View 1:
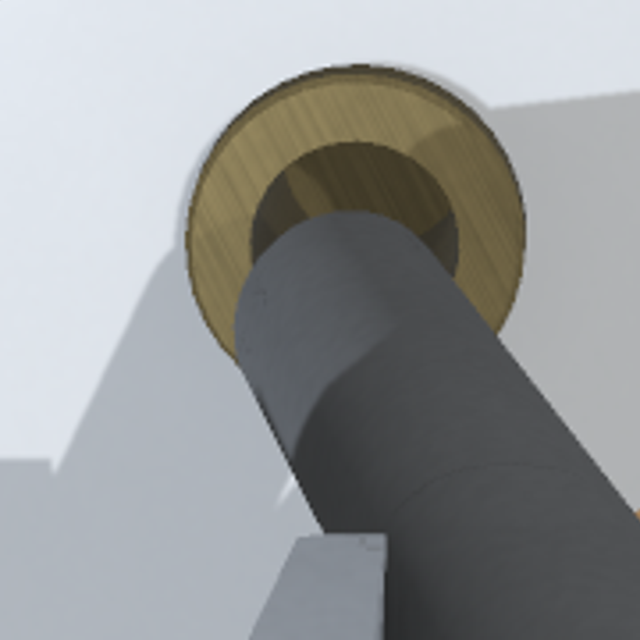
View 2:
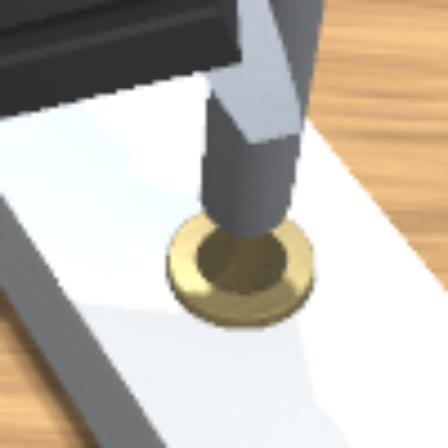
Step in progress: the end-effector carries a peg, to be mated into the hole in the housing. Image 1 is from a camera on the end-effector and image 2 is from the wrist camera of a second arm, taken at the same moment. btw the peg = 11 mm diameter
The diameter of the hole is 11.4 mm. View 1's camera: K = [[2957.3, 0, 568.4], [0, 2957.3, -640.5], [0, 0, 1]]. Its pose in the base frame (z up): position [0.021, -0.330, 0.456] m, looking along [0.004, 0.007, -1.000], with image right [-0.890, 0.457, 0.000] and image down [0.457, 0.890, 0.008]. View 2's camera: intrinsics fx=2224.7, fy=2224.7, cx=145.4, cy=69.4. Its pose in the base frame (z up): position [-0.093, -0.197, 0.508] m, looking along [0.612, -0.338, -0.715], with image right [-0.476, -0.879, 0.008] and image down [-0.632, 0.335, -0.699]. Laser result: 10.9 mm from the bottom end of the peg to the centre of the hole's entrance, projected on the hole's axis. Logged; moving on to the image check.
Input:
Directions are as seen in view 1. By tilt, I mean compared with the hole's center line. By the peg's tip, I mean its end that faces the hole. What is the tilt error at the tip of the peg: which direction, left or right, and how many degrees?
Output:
Left, 16°
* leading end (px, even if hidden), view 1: x=337, y=312
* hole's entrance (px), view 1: x=354, y=245
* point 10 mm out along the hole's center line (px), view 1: x=340, y=306
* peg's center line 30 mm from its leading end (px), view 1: x=485, y=546
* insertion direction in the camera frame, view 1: [0.00, -0.01, 1.00]
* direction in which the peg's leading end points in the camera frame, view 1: [-0.28, -0.01, 0.96]
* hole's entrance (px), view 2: x=241, y=258
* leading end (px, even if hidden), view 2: x=245, y=199
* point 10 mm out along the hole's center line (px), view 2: x=245, y=205
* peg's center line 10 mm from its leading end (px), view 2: x=249, y=163
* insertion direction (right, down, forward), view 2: [-0.01, 0.70, 0.72]
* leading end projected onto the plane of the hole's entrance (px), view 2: x=241, y=257
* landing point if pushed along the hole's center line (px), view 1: x=352, y=245
